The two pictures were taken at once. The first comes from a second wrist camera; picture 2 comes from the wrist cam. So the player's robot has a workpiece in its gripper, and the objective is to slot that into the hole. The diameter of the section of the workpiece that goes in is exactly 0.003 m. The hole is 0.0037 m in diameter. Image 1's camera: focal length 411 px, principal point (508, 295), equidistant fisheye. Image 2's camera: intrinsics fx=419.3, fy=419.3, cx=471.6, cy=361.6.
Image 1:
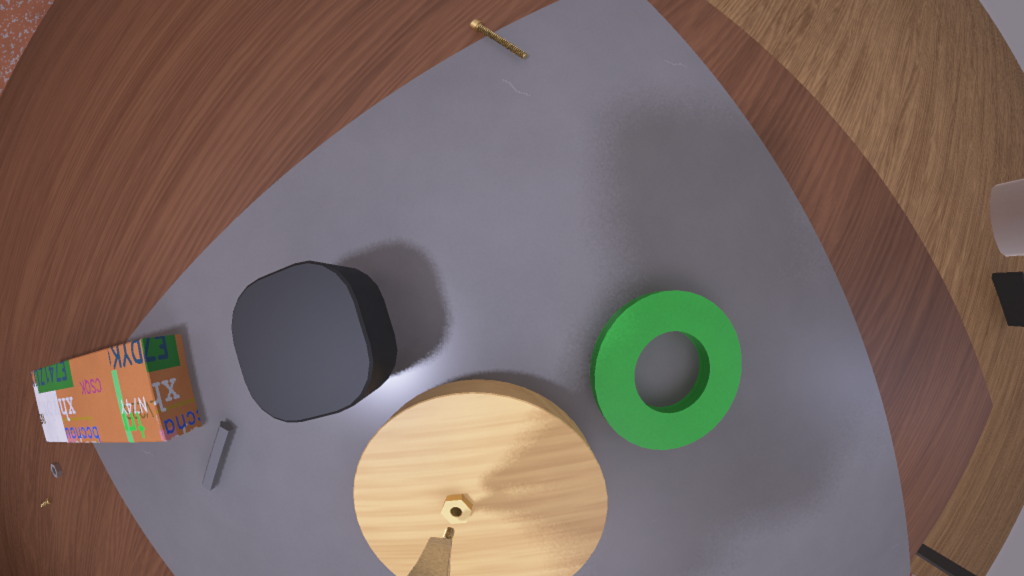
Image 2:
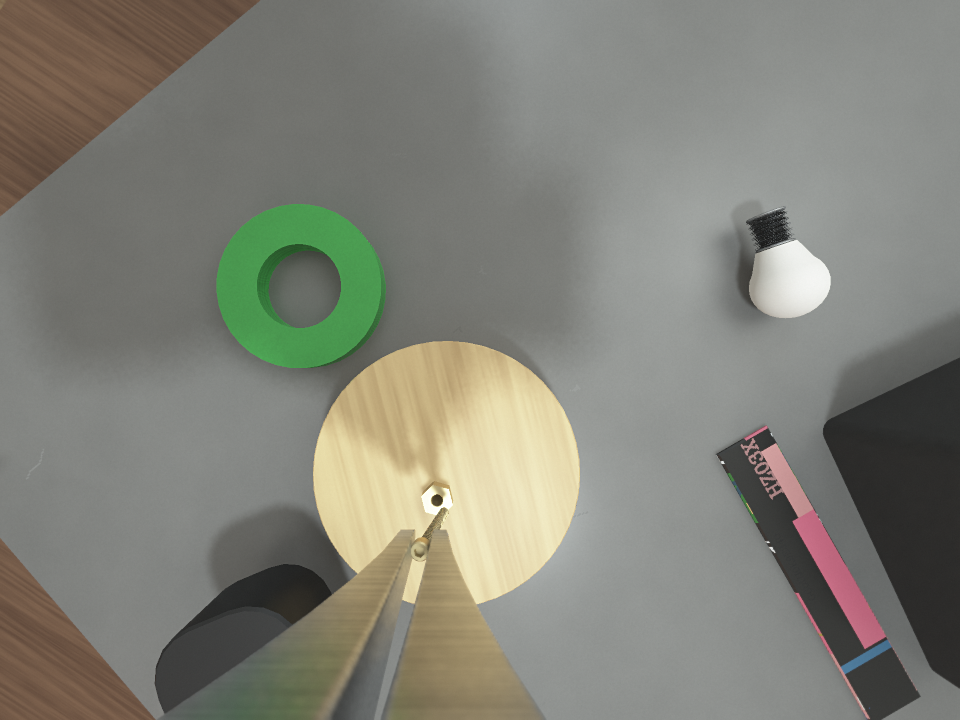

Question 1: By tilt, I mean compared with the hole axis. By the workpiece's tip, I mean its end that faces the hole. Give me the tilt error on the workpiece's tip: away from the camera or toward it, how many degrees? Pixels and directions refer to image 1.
Away from the camera, 9°
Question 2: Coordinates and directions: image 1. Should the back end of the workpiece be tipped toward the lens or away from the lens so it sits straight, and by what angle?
Away from the lens, 9°
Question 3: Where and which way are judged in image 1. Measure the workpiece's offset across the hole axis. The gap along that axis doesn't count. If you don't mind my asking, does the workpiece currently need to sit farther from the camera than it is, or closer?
closer
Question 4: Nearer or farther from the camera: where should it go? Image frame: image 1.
nearer
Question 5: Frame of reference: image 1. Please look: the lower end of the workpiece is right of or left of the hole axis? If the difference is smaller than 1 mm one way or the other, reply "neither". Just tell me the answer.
neither
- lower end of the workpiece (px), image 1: (450, 530)
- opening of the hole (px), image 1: (456, 512)
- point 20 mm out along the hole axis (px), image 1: (447, 546)
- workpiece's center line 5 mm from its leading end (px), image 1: (448, 537)
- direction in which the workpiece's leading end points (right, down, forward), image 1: [-0.02, 0.16, 0.99]
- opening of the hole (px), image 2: (437, 500)
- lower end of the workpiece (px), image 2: (444, 511)
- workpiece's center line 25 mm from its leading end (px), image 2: (421, 549)
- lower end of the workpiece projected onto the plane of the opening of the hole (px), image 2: (445, 503)
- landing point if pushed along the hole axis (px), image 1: (453, 518)
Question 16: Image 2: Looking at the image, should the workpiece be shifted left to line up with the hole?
Yes
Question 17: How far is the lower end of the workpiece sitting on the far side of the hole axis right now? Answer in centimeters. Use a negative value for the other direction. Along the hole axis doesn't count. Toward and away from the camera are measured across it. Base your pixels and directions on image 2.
0.0
